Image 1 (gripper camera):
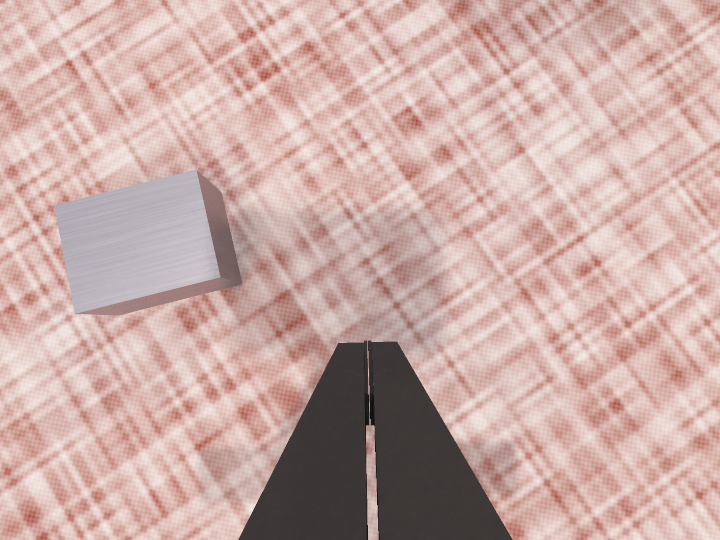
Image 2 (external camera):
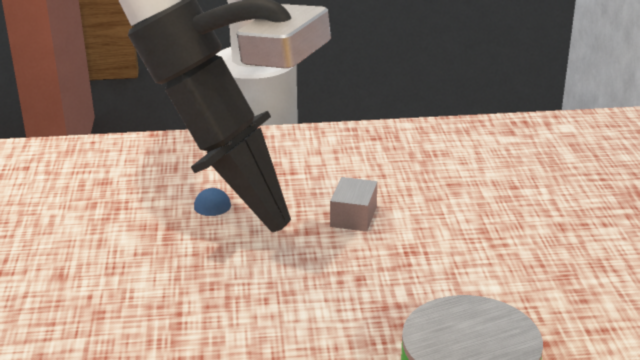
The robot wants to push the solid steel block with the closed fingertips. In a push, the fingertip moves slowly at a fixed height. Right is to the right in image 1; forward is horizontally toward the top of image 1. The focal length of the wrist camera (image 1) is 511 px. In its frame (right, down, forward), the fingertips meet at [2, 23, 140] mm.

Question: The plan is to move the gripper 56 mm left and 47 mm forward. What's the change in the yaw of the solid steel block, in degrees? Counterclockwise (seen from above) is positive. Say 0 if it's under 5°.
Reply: 35
